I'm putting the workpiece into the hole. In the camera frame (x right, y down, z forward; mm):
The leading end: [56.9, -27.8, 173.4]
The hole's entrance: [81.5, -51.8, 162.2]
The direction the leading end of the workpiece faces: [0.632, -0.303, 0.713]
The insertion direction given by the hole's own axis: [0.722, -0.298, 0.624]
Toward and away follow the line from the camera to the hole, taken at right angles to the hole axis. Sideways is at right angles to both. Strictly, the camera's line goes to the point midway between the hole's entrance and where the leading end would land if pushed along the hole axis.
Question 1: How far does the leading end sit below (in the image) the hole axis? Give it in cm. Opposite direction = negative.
1.64
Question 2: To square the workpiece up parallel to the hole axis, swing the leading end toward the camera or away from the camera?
Toward
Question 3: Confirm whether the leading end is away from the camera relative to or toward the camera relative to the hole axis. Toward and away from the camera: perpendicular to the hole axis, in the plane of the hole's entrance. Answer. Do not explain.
Away
